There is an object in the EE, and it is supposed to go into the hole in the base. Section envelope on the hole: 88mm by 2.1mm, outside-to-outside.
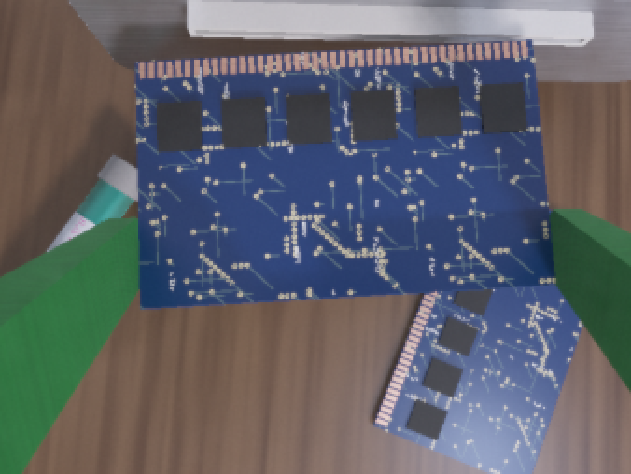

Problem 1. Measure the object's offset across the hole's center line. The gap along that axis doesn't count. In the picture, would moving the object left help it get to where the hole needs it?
No
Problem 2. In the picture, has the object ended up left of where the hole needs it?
Yes
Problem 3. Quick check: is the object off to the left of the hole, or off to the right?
It's off to the left.
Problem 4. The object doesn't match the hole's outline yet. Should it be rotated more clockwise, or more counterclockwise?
It should be rotated more clockwise.
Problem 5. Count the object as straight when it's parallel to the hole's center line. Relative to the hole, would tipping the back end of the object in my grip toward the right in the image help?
No
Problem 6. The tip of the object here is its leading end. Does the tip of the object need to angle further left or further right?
Further right
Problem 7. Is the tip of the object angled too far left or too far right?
Too far left
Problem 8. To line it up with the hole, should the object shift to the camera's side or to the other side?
the other side
